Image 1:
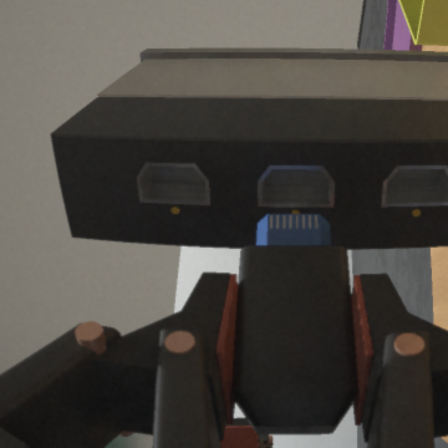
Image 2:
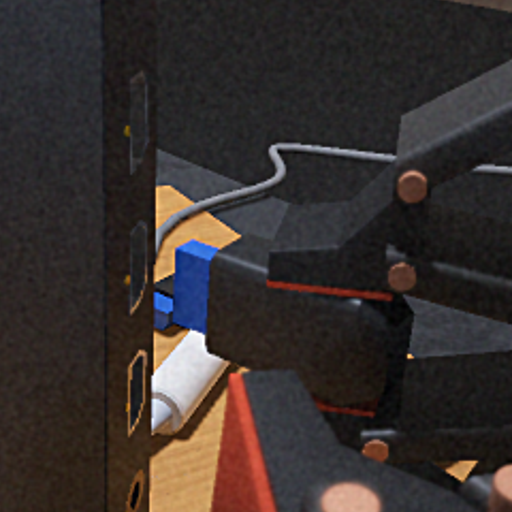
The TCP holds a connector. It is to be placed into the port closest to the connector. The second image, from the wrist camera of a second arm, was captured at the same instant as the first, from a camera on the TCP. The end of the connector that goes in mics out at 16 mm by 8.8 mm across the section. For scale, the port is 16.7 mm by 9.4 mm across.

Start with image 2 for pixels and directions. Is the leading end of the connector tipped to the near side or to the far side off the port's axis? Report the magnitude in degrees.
20 degrees to the far side

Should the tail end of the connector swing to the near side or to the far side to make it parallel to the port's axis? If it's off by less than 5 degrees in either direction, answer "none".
Far side

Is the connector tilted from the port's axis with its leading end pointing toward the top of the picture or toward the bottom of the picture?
Up

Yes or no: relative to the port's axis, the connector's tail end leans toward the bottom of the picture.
Yes

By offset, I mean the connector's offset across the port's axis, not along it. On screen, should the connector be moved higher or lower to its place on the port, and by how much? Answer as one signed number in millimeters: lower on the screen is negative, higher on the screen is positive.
+1 mm

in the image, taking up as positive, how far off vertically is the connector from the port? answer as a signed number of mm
-1 mm

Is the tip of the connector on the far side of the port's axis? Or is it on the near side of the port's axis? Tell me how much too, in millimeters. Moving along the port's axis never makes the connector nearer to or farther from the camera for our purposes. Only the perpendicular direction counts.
4 mm to the near side

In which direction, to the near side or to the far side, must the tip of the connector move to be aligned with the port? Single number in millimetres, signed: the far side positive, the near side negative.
4

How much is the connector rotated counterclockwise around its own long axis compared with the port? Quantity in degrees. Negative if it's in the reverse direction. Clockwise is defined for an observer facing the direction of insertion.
0
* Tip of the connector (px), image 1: [293, 224]
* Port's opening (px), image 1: [296, 186]
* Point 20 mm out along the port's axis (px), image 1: [295, 232]
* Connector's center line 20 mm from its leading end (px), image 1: [294, 305]
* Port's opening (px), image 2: [138, 263]
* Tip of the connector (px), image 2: [187, 277]
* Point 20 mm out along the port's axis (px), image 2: [235, 276]
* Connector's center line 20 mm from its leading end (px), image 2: [273, 309]
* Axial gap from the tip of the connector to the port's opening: 11 mm
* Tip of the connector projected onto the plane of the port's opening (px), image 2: [132, 269]
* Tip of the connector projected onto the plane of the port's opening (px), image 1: [294, 200]

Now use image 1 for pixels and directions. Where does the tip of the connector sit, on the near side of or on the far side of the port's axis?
Far side

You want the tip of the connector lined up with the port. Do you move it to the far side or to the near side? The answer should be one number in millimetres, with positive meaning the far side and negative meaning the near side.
-4

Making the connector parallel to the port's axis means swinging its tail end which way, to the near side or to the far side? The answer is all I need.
Near side
